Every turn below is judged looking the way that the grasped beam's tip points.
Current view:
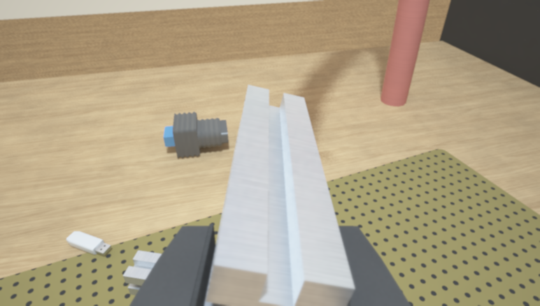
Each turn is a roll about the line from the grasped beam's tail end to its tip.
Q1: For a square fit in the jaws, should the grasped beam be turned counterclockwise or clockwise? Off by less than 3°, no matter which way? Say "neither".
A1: counterclockwise
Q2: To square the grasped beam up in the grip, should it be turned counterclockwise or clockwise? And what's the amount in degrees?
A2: counterclockwise, 13°
